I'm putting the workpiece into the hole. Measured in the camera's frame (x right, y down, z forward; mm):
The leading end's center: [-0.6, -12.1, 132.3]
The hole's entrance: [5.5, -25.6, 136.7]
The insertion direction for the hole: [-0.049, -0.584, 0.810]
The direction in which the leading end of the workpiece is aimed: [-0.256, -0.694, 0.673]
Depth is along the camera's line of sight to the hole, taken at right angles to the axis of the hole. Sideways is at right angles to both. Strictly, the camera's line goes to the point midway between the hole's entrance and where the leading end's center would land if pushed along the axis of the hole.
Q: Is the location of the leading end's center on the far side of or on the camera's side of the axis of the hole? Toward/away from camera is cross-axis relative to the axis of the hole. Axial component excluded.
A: far side
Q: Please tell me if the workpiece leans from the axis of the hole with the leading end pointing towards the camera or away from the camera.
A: towards
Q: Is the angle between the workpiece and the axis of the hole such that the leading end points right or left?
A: left
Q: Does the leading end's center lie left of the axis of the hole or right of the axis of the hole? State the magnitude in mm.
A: left, 7.7 mm
